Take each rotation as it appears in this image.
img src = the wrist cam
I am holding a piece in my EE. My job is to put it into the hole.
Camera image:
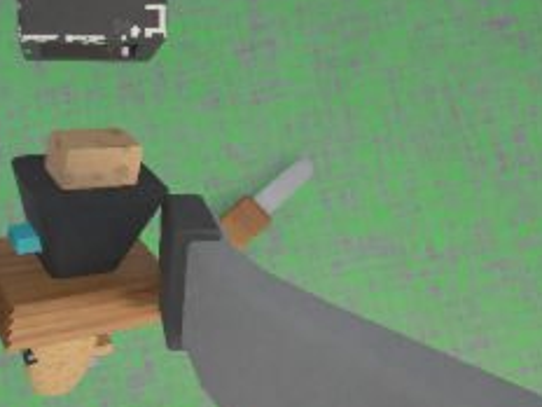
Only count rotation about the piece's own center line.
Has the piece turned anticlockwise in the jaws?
yes
